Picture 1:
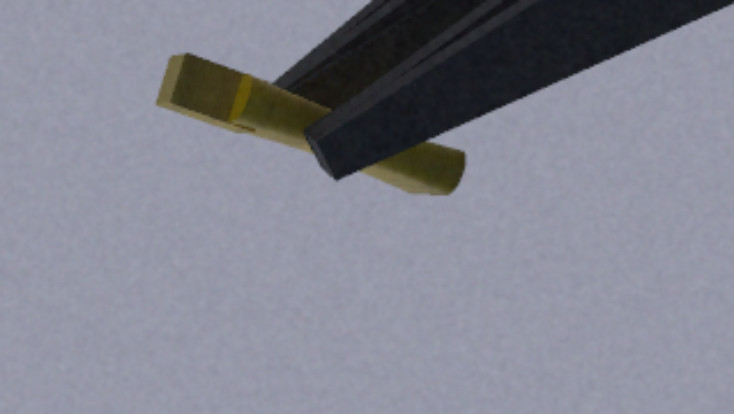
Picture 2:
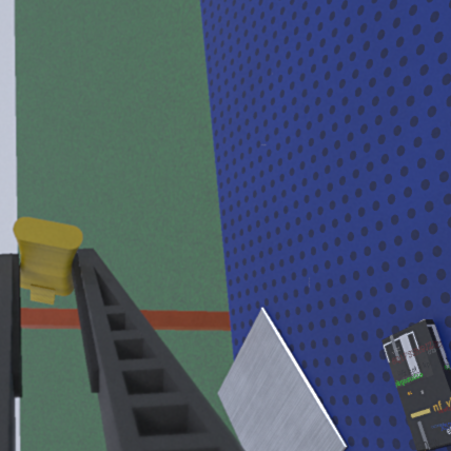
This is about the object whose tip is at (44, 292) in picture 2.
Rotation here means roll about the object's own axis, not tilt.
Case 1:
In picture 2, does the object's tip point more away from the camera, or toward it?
Away
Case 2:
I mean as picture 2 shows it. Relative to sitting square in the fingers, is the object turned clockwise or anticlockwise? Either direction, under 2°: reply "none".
Clockwise
